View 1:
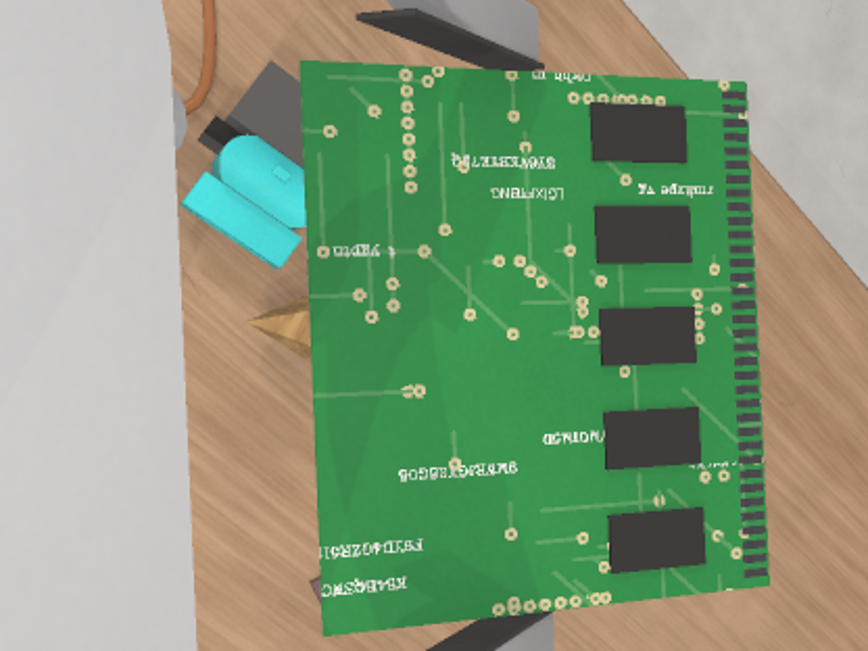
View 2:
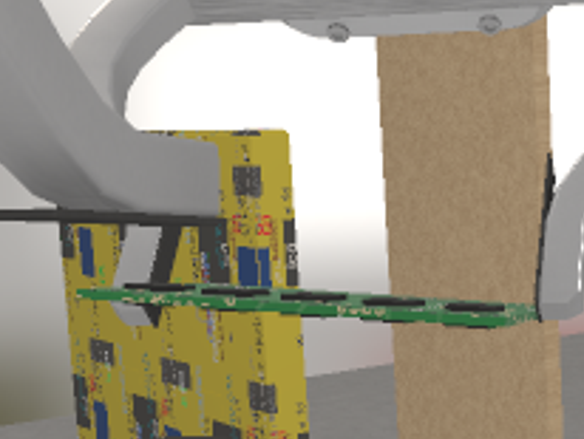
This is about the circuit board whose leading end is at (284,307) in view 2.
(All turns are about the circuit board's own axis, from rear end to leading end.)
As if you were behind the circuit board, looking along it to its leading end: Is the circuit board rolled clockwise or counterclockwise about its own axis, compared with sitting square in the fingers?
Counterclockwise

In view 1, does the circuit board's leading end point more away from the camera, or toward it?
Away

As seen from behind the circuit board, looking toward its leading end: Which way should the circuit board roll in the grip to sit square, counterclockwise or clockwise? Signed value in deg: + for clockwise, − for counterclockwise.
4.5

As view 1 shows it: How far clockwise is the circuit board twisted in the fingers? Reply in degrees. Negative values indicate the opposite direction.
-4.5
